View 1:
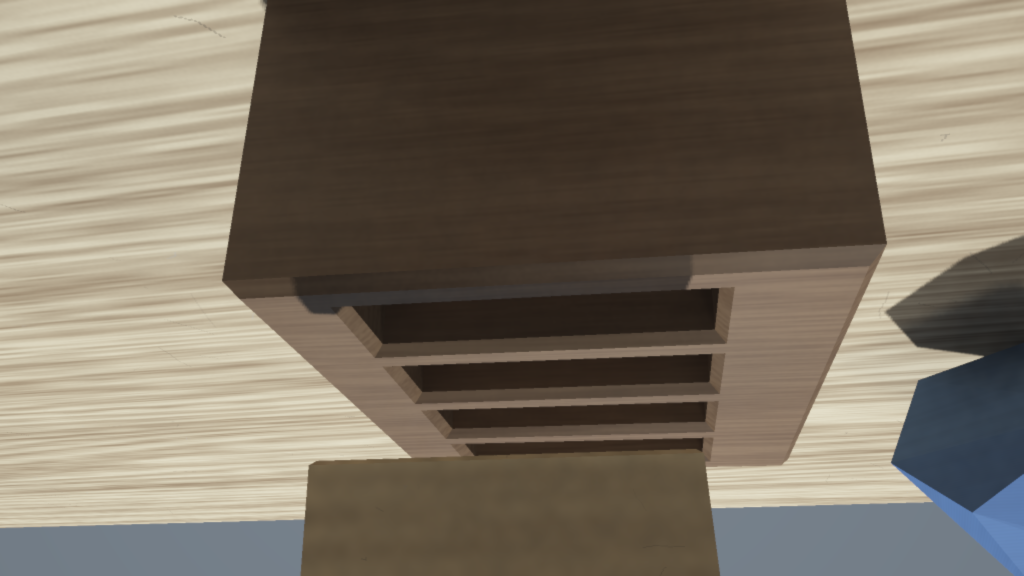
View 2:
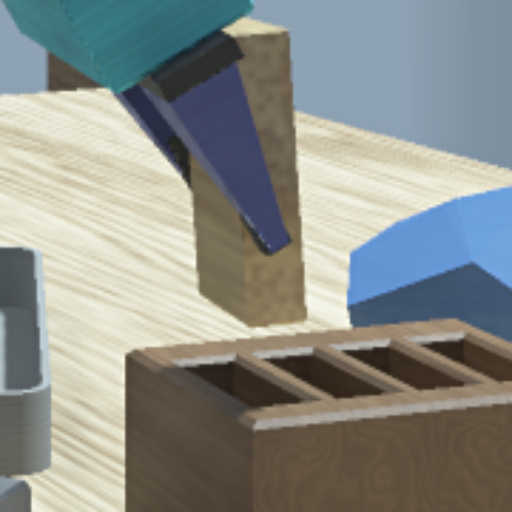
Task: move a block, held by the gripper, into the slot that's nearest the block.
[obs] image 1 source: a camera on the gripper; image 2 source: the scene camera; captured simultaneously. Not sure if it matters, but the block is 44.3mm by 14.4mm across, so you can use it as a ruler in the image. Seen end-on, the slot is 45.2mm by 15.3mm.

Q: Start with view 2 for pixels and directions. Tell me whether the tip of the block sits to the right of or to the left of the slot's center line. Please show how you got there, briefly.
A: Tip at (251, 309), slot at (244, 379)
Gap along the axis ≈ 18.4 mm
Pushed straight in, it lands at (250, 383)
Its miss has a component of 6.7 px right
Scale that way ≈ 4.13 px/mm
Offset = 6.7 / 4.13 = 1.6 mm
=> right

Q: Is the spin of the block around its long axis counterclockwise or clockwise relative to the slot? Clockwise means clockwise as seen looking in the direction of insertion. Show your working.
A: Across its tip, its midline runs from (225, 311) to (277, 306)
Matched to the slot, that would run from (226, 312) to (275, 305)
So it's rolled about 9° clockwise
=> clockwise

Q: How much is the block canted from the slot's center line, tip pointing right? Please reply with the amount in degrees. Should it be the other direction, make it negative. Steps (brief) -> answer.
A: Tip at (251, 309)
50 mm back along its center line: (237, 104)
If it were straight, that would be at (252, 104)
The difference has a component of 14.7 px left
At about 4.19 px/mm, that's 14.7 / 4.19 = 3.5 mm
Its tail end leans asin(3.5 / 50) = 4° that way, so its tip points right
=> 4

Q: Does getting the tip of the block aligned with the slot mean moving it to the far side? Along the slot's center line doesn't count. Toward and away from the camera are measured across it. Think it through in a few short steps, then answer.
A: View 2: tip at (251, 309), slot at (244, 379)
View 1: tip at (507, 471), slot at (536, 326)
Let g be the gap along the axis, d the offset away from view 2's camera, and s the offset to the right in view 2
s ≈ 1.6 mm
In view 2 it looks 17.0 mm out along the axis: 0.97 g + 0.25 d = 17.0
In view 1 it looks -3.4 mm across the axis (right is positive): 0.95 d - 0.3 s = -3.4
Solving: g = 18.3 mm, d = -3.1 mm
=> yes

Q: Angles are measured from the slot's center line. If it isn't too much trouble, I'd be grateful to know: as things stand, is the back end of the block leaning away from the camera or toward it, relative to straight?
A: Away
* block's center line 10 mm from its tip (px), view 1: (509, 556)
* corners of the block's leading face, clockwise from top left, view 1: (316, 460), (695, 448), (677, 480), (336, 491)
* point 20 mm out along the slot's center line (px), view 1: (535, 483)
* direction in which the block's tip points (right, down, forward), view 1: [-0.03, -0.89, 0.46]
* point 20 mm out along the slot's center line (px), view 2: (244, 299)
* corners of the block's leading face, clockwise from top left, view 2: (202, 296), (252, 291), (303, 322), (250, 328)
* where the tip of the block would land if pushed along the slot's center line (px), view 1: (509, 327)

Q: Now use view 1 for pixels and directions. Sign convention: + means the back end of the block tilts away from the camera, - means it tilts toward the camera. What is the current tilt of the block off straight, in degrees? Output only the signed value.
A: -3

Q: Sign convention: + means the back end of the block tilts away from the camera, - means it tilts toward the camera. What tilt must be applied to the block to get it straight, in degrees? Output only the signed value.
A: +3
